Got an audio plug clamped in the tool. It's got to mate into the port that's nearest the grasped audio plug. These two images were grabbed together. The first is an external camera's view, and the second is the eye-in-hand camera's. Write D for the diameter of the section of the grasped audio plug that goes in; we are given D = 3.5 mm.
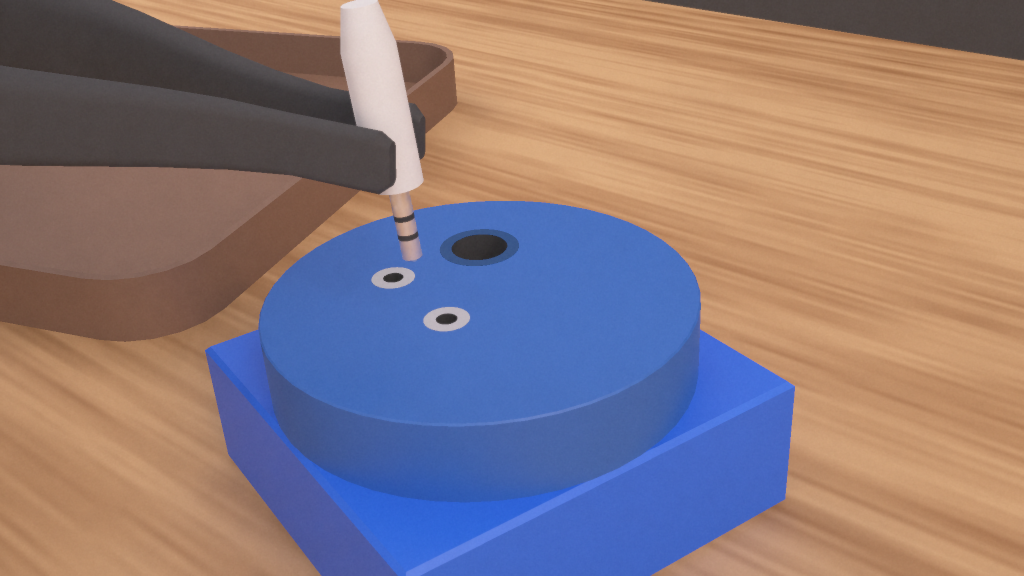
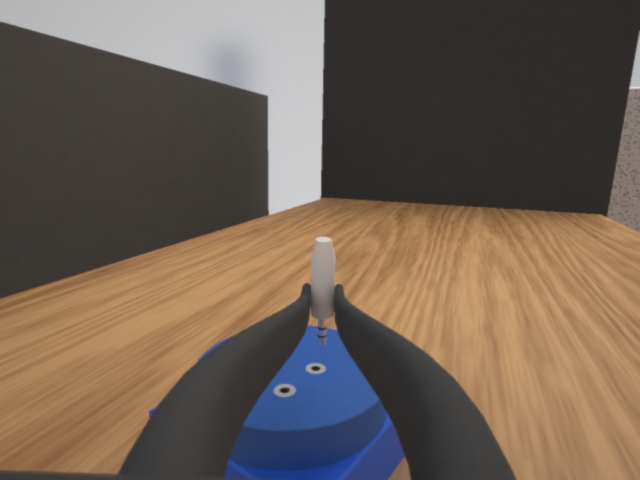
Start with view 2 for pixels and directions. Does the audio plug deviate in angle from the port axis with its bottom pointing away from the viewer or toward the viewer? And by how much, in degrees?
Away, 6°
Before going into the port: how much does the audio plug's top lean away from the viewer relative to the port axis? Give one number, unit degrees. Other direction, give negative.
-6
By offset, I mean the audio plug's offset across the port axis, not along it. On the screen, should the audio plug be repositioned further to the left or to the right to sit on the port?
It should be repositioned further to the left.
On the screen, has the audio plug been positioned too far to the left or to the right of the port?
It has been positioned too far to the right.
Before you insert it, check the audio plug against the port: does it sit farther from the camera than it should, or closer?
Closer
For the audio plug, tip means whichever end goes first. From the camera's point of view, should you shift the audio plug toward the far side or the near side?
The far side
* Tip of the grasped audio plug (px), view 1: (413, 258)
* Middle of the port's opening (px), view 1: (446, 319)
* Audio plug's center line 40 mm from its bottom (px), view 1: (364, 31)
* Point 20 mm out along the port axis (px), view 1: (437, 218)
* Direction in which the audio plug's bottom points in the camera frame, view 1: [0.15, 0.88, 0.45]
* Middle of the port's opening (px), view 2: (315, 368)
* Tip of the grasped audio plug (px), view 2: (321, 345)
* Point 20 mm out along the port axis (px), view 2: (316, 323)
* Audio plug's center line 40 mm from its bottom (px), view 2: (323, 250)
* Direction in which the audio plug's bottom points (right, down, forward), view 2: [-0.01, 0.95, 0.32]
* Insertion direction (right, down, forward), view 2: [-0.02, 0.98, 0.22]
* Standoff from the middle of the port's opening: 12.8 mm
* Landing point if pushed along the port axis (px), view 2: (321, 374)
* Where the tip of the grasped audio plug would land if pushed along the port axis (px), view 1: (419, 322)
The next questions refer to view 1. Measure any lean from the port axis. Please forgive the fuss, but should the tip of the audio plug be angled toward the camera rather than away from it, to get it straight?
No
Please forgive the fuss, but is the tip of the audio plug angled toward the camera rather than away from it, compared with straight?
Yes
